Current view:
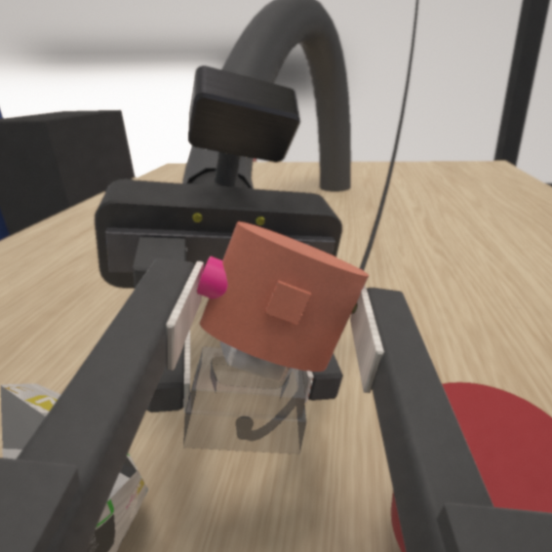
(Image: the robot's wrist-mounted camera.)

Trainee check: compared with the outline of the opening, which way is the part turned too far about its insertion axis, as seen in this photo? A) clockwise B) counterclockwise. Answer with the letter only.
A
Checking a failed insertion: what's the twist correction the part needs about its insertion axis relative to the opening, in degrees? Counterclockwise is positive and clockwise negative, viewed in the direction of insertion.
3°
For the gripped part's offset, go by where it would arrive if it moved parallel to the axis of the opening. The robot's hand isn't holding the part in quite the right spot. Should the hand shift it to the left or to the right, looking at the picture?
It should shift it to the left.
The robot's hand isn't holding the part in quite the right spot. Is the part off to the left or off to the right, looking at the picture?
It's off to the right.
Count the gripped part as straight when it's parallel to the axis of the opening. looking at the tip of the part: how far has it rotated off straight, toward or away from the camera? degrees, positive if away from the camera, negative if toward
-11°
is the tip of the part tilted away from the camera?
no
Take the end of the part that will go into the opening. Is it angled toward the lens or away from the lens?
Toward the lens
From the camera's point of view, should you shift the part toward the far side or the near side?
The far side
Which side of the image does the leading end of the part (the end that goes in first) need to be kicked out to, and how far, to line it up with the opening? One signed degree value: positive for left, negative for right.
-14°
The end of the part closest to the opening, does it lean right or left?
It leans left.
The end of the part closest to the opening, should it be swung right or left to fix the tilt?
It should be swung right.
